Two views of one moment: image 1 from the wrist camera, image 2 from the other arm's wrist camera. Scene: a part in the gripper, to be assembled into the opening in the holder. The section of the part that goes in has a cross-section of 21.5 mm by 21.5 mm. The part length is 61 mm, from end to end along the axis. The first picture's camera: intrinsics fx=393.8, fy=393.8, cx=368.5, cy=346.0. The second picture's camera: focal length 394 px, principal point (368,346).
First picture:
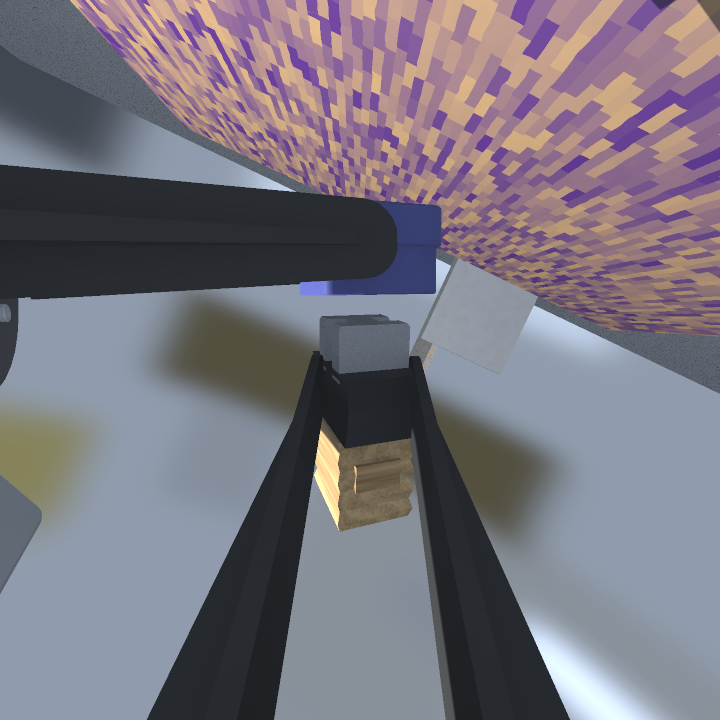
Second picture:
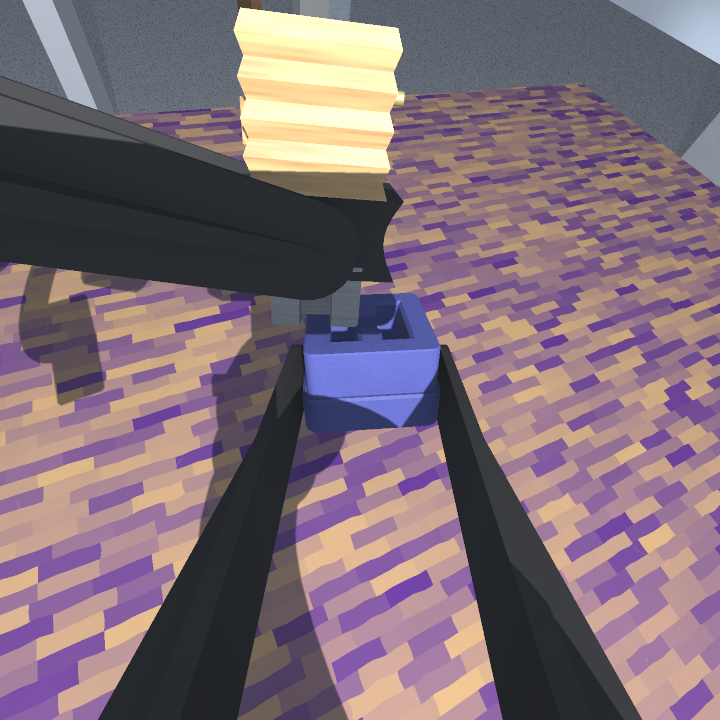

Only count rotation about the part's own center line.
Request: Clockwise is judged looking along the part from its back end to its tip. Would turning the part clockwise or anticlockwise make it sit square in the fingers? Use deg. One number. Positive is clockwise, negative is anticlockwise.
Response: -21.0
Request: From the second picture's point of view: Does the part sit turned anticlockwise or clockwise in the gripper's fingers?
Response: clockwise
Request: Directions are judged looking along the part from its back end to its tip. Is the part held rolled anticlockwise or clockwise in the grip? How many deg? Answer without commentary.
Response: clockwise, 21.0°
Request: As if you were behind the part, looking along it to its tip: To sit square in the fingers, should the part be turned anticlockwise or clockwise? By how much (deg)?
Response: anticlockwise, 21.0°
